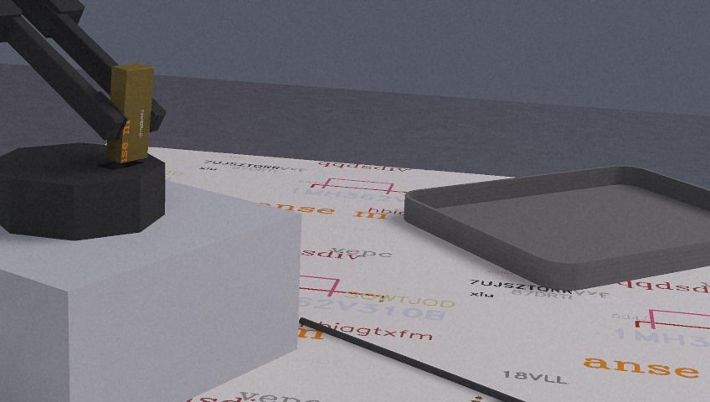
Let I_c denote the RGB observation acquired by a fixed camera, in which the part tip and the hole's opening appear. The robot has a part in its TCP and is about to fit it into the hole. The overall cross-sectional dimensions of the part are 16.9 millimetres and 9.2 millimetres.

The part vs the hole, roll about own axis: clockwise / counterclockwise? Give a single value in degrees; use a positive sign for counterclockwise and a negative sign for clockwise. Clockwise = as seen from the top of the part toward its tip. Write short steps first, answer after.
Across its tip, its midline runs from (120, 156) to (133, 161)
Matched to the hole, that would run from (120, 156) to (133, 161)
So it's rolled about 0°
Answer: 0
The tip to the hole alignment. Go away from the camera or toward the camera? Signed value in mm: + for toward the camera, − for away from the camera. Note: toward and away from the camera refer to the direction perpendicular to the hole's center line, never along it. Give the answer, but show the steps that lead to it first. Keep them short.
Tip at (126, 158), hole at (119, 164)
Gap along the axis ≈ 3.4 mm
Pushed straight in, it lands at (126, 166)
Its miss has a component of 1.9 px toward the camera
Scale that way ≈ 0.54 px/mm
Offset = 1.9 / 0.54 = 3.5 mm
Answer: -3.5
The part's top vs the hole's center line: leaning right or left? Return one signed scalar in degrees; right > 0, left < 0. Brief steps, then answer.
Tip at (126, 158)
30 mm back along its center line: (131, 94)
If it were straight, that would be at (126, 93)
The difference has a component of 4.9 px right
At about 2.28 px/mm, that's 4.9 / 2.28 = 2.1 mm
Its top leans asin(2.1 / 30) = 4° that way, so its tip points left
Answer: 4
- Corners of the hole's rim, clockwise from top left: (94, 165), (126, 158), (144, 162), (113, 170)
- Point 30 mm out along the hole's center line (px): (119, 99)
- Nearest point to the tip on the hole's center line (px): (119, 157)
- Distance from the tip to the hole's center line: 4.6 mm
